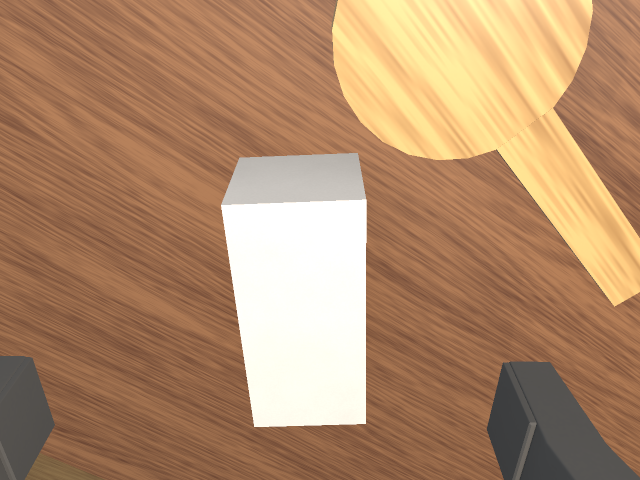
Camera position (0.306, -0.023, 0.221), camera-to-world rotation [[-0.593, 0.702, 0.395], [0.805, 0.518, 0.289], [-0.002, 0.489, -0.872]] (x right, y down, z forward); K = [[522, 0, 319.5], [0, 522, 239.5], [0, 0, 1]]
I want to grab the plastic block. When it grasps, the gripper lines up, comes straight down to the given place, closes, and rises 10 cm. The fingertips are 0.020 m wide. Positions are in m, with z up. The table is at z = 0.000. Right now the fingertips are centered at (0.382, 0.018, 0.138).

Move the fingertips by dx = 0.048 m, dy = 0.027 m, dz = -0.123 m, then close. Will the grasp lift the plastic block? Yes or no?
Yes

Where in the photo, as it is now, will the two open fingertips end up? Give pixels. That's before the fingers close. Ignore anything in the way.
(179, 283) and (385, 285)

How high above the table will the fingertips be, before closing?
0.015 m

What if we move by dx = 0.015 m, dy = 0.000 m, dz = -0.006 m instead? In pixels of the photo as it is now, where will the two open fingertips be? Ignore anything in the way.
(32, 409) and (441, 413)
